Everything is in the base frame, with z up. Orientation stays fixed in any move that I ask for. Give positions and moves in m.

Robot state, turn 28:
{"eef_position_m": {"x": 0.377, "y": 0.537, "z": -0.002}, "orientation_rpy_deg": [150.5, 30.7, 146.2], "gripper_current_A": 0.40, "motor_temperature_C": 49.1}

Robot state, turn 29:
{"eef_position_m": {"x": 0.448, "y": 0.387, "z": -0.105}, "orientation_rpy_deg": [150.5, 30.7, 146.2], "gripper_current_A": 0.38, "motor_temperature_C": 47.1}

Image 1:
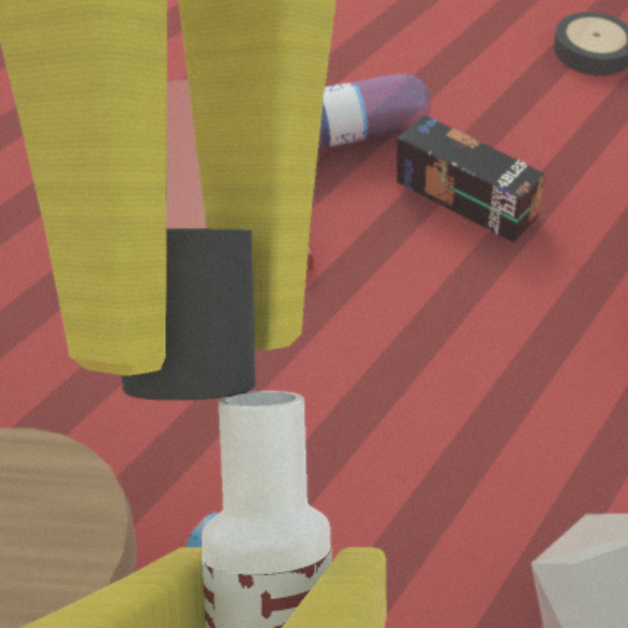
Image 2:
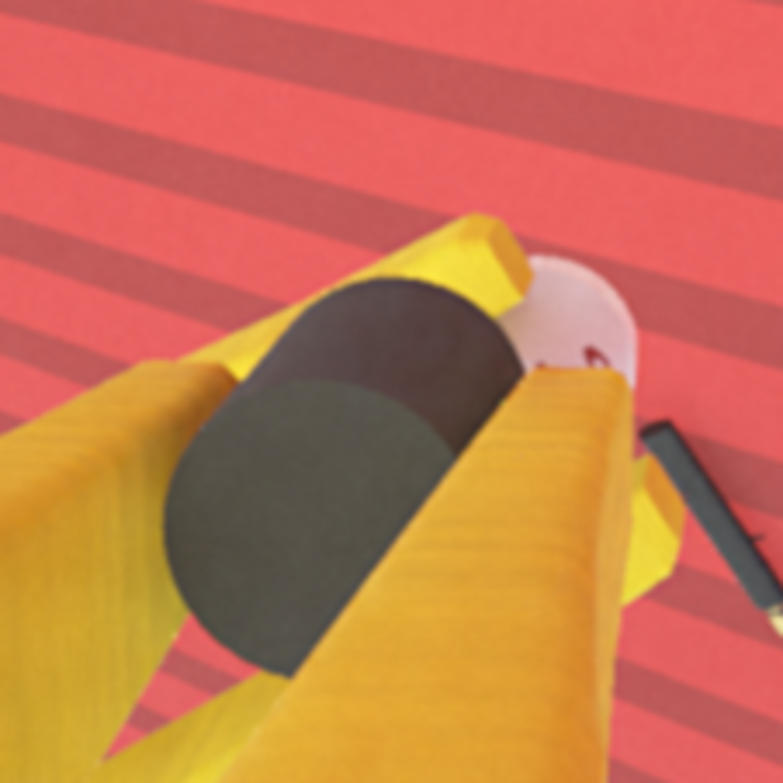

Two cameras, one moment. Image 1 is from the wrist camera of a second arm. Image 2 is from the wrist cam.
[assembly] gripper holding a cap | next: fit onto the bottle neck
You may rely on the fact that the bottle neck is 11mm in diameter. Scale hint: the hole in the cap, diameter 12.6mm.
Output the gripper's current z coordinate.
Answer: -0.105 m
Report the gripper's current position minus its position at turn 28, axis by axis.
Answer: {"x": 0.071, "y": -0.150, "z": -0.103}
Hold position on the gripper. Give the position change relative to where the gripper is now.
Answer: {"x": 0.000, "y": 0.000, "z": 0.000}
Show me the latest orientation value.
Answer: [150.5, 30.7, 146.2]
